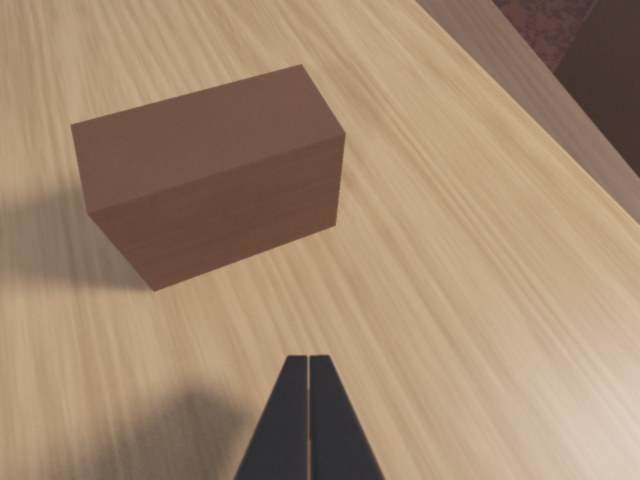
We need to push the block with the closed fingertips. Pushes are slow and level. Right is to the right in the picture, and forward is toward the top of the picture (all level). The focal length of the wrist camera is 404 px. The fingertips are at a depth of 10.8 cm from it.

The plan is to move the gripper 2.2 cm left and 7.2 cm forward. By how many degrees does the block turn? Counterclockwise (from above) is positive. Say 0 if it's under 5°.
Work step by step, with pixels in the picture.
The push goes from [308, 378] to [250, 168].
In the picture, it goes mostly up.
The center of mass is at [224, 183].
The push's line passes right of the center of mass.
Pushing up, right of the center of mass, turns it counterclockwise.
Answer: 28
